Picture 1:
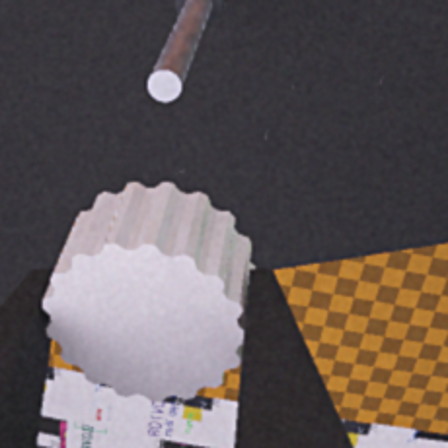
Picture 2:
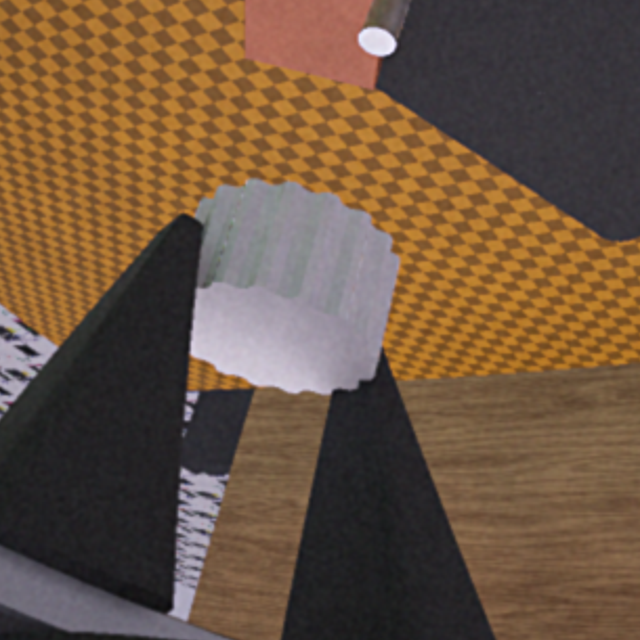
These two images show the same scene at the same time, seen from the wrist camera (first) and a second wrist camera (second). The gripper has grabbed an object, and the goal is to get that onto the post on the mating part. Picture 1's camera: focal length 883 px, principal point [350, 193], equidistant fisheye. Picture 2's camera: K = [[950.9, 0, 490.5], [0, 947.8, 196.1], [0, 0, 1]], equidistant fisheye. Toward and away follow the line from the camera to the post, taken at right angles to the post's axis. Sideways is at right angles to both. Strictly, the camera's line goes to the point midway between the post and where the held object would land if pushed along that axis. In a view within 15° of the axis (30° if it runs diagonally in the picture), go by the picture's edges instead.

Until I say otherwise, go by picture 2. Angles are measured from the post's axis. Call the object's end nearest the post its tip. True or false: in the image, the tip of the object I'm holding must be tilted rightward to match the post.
True

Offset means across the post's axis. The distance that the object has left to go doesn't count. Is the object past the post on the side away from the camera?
No

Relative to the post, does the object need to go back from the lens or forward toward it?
Back from the lens, 11.1 mm.
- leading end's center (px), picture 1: [160, 262]
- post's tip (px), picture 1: [164, 86]
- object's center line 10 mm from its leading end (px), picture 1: [150, 300]
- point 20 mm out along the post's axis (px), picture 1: [148, 125]
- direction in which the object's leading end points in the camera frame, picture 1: [-0.01, -0.53, 0.85]
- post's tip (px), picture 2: [376, 41]
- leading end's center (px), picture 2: [296, 245]
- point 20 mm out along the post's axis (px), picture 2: [349, 119]
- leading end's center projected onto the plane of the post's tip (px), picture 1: [200, 122]

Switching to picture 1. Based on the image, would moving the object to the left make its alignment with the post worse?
No

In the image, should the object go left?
Yes

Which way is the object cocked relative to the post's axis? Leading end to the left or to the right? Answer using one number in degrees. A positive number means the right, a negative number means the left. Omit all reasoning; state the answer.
0.0

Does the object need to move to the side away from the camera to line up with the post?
No

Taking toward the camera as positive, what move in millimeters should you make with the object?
5.4 mm
